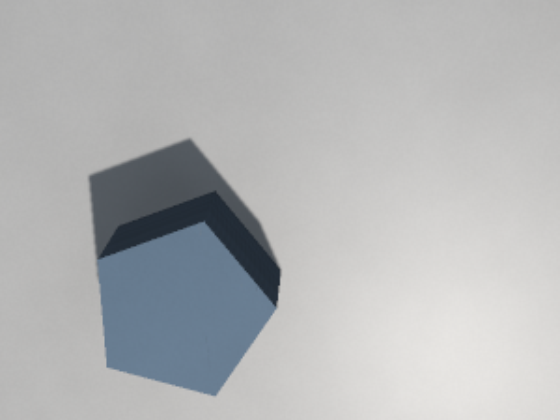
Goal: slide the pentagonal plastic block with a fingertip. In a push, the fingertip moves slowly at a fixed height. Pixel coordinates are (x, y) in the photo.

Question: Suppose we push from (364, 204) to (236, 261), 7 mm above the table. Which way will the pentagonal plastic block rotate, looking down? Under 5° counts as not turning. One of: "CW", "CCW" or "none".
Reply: none
